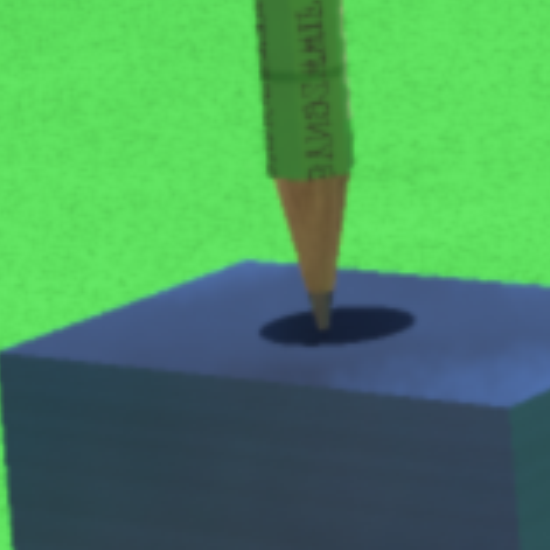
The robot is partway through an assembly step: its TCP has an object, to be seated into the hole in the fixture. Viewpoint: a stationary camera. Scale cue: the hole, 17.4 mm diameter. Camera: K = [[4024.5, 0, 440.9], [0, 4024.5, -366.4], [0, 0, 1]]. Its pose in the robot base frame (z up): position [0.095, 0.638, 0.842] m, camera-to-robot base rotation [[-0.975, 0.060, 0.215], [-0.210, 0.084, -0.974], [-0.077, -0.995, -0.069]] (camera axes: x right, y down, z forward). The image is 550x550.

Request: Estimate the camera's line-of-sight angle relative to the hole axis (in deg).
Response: 76 degrees

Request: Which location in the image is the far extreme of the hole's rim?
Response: (335, 307)

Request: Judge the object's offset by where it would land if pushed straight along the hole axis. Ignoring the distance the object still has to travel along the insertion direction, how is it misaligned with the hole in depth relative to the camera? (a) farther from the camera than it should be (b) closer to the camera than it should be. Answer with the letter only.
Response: b

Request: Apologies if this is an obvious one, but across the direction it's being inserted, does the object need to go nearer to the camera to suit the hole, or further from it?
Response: further

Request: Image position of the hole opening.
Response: (337, 325)

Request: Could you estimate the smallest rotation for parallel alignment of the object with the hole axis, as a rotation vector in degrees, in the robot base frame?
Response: [0, 0, 0]

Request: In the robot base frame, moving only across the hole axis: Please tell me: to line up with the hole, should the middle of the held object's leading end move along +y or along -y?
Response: -y

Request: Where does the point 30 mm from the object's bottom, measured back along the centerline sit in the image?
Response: (302, 46)

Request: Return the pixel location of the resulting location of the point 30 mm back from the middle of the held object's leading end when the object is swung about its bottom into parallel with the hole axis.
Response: (300, 46)

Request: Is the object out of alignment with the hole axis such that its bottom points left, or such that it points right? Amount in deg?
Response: 0 degrees

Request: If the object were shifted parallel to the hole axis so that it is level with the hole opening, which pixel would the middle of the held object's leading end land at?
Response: (326, 369)

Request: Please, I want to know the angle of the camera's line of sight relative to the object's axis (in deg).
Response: 76 degrees

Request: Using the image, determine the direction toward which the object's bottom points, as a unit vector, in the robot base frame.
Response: [0.01, 0.00, -1.00]

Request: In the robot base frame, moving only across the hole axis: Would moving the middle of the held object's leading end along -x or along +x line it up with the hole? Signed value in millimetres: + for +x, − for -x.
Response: 3

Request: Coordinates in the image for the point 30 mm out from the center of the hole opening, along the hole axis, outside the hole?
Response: (315, 56)

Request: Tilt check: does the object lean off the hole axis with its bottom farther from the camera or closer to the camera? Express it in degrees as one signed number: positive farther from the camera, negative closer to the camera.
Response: 0

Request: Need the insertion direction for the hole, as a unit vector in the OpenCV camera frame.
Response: [0.08, 0.99, 0.07]

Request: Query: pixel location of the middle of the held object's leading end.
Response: (323, 328)

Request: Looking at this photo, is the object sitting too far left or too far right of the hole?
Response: It's sitting too far left.

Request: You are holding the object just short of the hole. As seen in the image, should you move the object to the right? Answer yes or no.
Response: Yes
